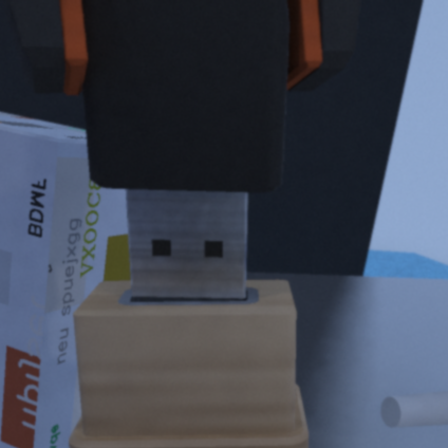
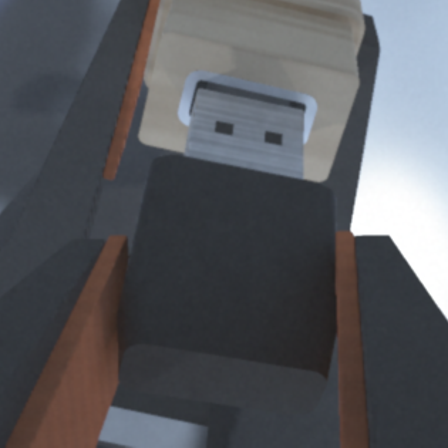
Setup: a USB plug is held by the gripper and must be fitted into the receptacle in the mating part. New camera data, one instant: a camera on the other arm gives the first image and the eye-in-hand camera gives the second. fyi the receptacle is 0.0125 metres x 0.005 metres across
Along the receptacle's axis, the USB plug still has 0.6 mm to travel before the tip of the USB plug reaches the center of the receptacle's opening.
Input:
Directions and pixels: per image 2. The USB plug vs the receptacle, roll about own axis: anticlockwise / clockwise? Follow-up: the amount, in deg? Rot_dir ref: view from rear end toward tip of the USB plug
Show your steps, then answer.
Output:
Across its tip, its midline runs from x=194, y=102 to x=299, y=123
Matched to the receptacle, that would run from x=194, y=102 to x=299, y=123
So it's rolled about 0°
So: 0 degrees

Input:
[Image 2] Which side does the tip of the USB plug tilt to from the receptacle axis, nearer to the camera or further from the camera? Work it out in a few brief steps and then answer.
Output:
Tip at x=247, y=113
30 mm back along its center line: x=225, y=349
If it were straight, that would be at x=228, y=307
The difference has a component of 45.7 px further from the camera
At about 9.16 px/mm, that's 45.7 / 9.16 = 5.0 mm
Its rear end leans asin(5.0 / 30) = 10° that way, so its tip points nearer to the camera
So: nearer

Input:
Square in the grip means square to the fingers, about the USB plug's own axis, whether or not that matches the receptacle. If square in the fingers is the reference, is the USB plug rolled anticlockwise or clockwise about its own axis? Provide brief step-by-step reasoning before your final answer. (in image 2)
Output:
Across its tip, its midline runs from x=194, y=102 to x=299, y=123
Square in the fingers, that would run from x=193, y=114 to x=301, y=112
So it's rolled about 17° clockwise
So: clockwise

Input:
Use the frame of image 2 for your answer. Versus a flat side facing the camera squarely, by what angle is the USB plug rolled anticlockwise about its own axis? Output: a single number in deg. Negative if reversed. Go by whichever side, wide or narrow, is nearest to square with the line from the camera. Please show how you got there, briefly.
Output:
Across its tip, its midline runs from x=194, y=102 to x=299, y=123
Square to the camera, that would run from x=193, y=108 to x=301, y=117
So it's rolled about 9° clockwise
So: -9
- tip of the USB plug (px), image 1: x=190, y=290
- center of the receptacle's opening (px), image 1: x=190, y=296
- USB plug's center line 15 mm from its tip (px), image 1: x=187, y=151
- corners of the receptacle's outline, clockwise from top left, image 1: x=135, y=290, x=247, y=289, x=247, y=301, x=128, y=302
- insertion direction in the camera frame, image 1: [0.00, 0.96, 0.29]
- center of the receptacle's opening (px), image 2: x=247, y=110
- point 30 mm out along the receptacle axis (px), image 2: x=228, y=302
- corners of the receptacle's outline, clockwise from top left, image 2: x=197, y=78, x=307, y=103, x=296, y=140, x=187, y=116
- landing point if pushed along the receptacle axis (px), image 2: x=247, y=110
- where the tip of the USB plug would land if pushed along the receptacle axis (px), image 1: x=190, y=296
